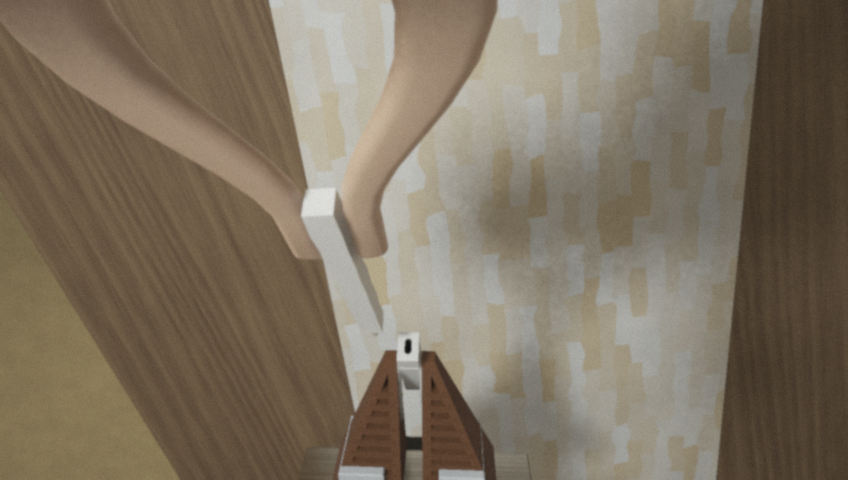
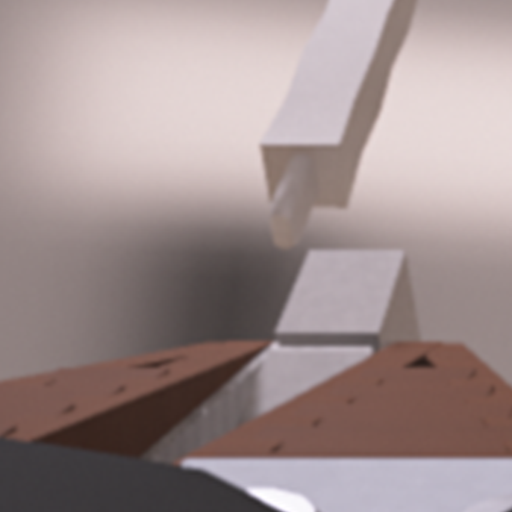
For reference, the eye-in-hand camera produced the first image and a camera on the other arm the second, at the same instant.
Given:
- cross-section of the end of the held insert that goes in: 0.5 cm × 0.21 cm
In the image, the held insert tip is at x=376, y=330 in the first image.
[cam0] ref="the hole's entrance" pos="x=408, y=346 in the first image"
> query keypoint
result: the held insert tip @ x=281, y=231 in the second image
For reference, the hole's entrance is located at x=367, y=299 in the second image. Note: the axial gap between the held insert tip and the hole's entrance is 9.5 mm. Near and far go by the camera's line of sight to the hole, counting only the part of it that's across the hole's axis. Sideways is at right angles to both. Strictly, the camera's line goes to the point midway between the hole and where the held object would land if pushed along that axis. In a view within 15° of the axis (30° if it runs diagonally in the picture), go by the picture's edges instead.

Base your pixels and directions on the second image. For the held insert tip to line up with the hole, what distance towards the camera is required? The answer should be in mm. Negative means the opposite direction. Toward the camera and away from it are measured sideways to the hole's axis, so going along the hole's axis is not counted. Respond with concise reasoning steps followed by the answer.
The second image: leading end at x=281, y=231, hole at x=367, y=299
The first image: leading end at x=376, y=330, hole at x=408, y=346
Let g be the gap along the axis, d the offset away from the second image's camera, and s the offset to the right in the second image
s ≈ -8.0 mm
In the second image it looks 3.3 mm out along the axis: 0.74 g - 0.67 d - 0.04 s = 3.3
In the first image it looks 7.2 mm out along the axis: 0.32 g + 0.93 d + 0.17 s = 7.2
Solving: g = 9.4 mm, d = 6.0 mm
So: 6.0

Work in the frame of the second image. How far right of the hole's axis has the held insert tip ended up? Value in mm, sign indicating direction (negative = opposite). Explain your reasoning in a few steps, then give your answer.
Leading end at x=281, y=231, hole at x=367, y=299
Gap along the axis ≈ 9.5 mm
Pushed straight in, it lands at x=242, y=318
Its miss has a component of 109.1 px left
Scale that way ≈ 13.58 px/mm
Offset = 109.1 / 13.58 = 8.0 mm
So: -8.0

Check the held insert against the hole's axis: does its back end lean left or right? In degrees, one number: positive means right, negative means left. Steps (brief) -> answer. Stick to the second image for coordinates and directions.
Leading end at x=281, y=231
30 mm back along its center line: x=363, y=30
If it were straight, that would be at x=373, y=28
The difference has a component of 8.8 px left
At about 10.03 px/mm, that's 8.8 / 10.03 = 0.9 mm
Its back end leans asin(0.9 / 30) = 2° that way, so its leading end points right
So: -2

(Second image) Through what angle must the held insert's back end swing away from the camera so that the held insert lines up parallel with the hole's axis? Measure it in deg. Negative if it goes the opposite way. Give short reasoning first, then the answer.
Leading end at x=281, y=231
30 mm back along its center line: x=363, y=30
If it were straight, that would be at x=373, y=28
The difference has a component of 4.8 px away from the camera
At about 7.88 px/mm, that's 4.8 / 7.88 = 0.6 mm
Its back end leans asin(0.6 / 30) = 1° that way, so its leading end points towards the camera
So: -1

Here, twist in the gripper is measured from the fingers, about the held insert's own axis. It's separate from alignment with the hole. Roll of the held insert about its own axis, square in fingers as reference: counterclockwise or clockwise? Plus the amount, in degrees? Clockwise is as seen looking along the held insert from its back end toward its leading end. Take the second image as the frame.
0°

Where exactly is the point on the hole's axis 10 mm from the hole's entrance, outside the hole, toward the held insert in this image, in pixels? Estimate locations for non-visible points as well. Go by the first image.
x=405, y=336

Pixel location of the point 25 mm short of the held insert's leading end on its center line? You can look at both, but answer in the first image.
x=361, y=298

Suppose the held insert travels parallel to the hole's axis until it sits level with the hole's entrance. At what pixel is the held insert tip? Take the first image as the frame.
x=379, y=340
